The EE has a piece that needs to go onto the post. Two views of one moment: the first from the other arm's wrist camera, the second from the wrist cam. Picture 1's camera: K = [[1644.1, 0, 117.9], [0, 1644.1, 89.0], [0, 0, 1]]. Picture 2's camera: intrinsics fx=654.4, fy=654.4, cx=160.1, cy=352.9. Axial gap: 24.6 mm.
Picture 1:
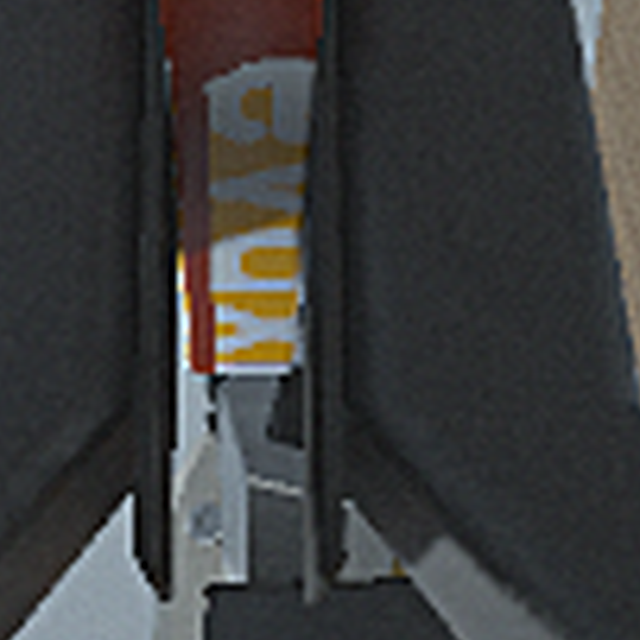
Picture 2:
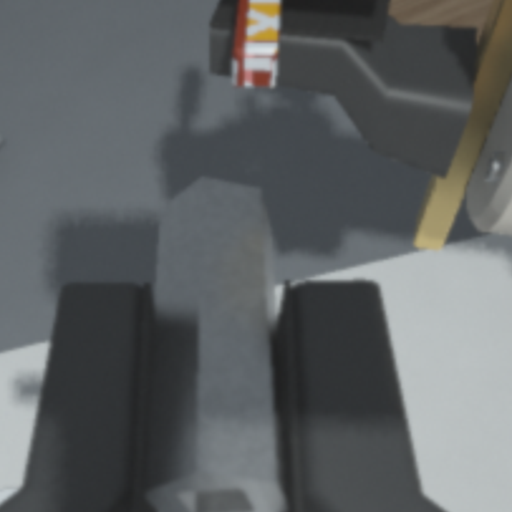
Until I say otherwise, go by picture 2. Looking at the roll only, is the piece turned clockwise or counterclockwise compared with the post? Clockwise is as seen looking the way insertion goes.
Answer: counterclockwise
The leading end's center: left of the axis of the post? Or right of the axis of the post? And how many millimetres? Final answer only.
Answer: left, 3.3 mm
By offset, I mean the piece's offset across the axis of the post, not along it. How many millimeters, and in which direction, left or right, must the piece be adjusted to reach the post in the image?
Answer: 3.3 mm, right
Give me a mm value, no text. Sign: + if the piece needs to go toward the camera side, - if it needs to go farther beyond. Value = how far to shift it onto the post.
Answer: 6.0
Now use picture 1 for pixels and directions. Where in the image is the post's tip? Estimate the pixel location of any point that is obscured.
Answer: (240, 329)
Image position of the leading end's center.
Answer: (317, 410)
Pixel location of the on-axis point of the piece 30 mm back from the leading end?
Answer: (305, 549)
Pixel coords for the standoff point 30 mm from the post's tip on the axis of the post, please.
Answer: (239, 478)
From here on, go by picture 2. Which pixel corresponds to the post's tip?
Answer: (254, 71)
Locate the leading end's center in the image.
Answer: (216, 218)
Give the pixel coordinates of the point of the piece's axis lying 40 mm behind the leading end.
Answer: (217, 499)
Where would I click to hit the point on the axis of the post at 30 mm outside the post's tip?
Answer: (242, 216)
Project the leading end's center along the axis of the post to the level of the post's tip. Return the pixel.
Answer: (229, 105)
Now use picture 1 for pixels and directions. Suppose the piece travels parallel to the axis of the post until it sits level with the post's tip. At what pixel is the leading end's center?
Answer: (333, 276)
